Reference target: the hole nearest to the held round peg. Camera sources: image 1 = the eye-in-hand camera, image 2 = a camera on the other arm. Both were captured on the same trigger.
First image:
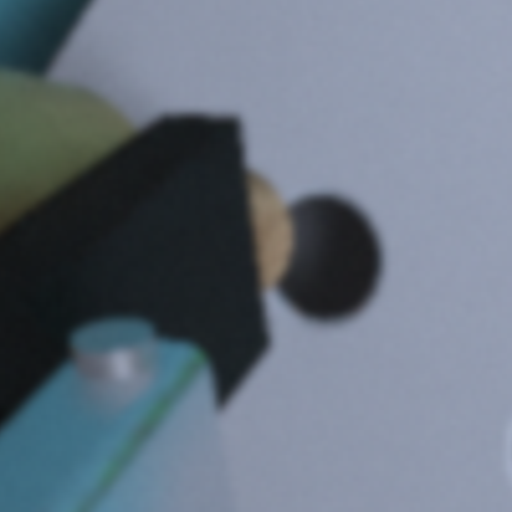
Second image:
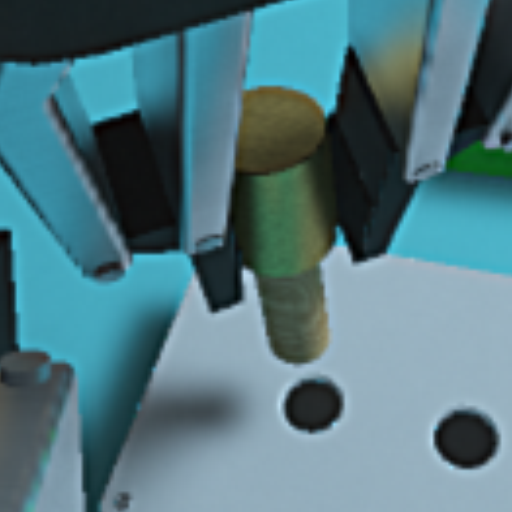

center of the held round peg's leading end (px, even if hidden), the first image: [235, 235]
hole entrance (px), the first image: [317, 257]
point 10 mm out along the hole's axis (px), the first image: [283, 261]
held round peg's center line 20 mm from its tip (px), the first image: [147, 229]
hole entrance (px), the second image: [311, 403]
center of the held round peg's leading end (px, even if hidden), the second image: [299, 342]
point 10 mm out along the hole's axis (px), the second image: [308, 382]
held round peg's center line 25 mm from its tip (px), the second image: [288, 274]
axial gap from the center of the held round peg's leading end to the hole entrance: 23 mm
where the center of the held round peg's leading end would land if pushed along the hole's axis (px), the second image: [307, 392]
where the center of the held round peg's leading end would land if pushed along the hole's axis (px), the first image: [317, 230]
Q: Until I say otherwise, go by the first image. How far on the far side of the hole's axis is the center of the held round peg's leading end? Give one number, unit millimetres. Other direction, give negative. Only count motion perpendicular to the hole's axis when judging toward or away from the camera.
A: 0
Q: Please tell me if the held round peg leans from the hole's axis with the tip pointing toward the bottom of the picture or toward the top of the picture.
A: down
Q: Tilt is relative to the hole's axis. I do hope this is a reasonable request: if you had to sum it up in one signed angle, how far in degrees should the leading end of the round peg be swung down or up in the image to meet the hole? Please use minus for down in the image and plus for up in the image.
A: +3°
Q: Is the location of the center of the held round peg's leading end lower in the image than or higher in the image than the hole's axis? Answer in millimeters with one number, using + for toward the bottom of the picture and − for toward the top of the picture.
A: -3
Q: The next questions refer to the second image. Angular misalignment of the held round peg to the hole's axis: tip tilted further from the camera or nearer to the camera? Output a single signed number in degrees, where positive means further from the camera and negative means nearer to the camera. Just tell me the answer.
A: -3
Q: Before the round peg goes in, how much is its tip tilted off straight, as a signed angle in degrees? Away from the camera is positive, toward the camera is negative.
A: -3°
